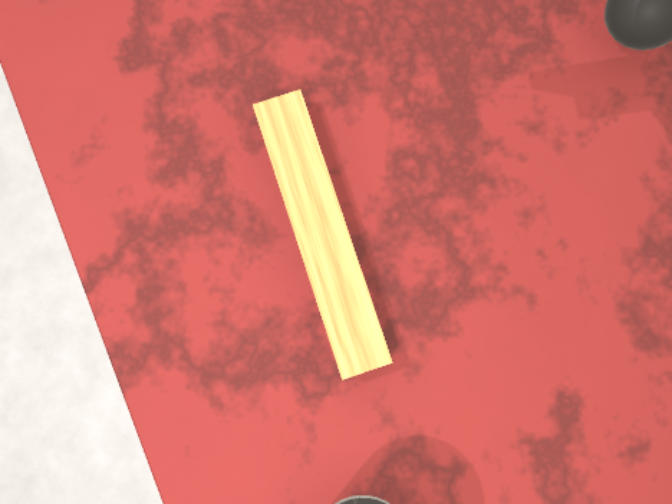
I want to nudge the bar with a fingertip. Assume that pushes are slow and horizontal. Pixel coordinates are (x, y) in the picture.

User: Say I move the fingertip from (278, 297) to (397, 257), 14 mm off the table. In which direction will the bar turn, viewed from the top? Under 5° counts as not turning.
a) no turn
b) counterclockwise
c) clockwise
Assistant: b

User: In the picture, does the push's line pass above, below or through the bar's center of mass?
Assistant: Below it

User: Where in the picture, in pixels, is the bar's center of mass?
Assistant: (321, 232)

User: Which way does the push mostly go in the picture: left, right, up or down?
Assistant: right
